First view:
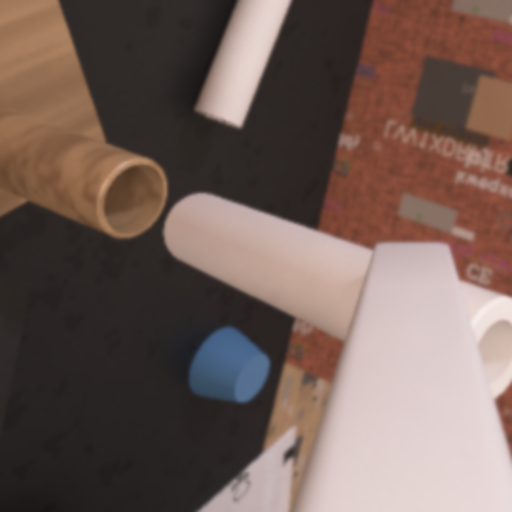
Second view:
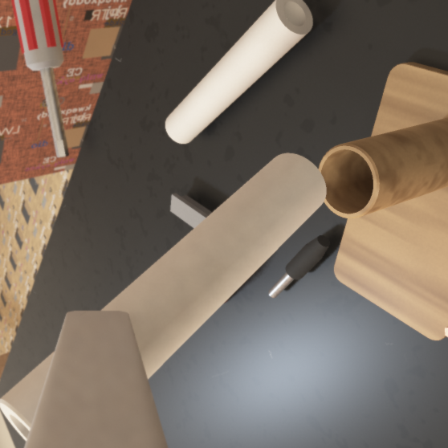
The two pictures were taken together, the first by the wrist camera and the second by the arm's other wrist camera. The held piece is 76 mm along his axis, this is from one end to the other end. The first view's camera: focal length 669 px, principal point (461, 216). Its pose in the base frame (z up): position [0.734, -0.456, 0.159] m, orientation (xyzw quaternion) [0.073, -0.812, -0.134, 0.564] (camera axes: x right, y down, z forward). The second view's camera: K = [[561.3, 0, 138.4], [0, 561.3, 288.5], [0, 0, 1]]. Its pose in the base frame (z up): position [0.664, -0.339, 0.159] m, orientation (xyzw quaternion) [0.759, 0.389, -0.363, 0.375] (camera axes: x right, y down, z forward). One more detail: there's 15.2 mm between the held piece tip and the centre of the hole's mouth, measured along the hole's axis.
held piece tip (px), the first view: (199, 228)
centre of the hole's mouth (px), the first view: (135, 199)
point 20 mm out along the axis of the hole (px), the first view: (210, 229)
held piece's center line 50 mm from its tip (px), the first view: (362, 296)
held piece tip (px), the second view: (296, 182)
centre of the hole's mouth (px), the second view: (345, 182)
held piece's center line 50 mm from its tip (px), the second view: (139, 329)
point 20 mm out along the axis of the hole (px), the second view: (282, 201)
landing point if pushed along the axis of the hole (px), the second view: (344, 169)
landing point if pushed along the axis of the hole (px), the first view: (143, 206)
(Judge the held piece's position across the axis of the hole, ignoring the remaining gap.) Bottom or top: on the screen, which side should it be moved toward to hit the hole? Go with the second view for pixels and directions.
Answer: bottom
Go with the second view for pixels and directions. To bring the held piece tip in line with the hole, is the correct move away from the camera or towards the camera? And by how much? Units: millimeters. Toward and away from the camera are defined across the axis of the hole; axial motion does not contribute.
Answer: away, 0.5 mm
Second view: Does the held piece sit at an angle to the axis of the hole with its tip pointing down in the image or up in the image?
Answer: up
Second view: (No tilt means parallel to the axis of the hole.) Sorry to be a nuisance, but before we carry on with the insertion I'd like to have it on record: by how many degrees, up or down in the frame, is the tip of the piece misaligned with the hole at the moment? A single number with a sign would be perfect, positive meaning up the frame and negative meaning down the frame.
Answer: +20.5°
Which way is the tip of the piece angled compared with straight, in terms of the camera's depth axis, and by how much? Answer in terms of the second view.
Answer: Away from the camera, 2.3°
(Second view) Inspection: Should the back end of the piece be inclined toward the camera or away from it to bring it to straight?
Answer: The back end should be inclined 2.3° away from the camera.
